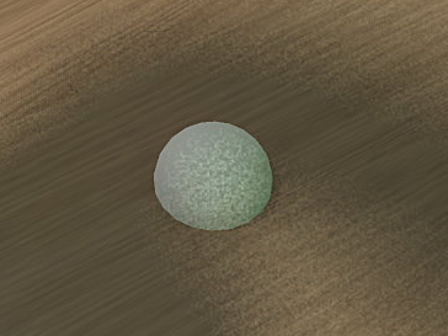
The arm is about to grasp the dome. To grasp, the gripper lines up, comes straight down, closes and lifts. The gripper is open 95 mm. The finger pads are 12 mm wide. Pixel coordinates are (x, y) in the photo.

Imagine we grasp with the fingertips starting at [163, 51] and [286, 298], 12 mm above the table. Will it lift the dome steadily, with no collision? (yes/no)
no
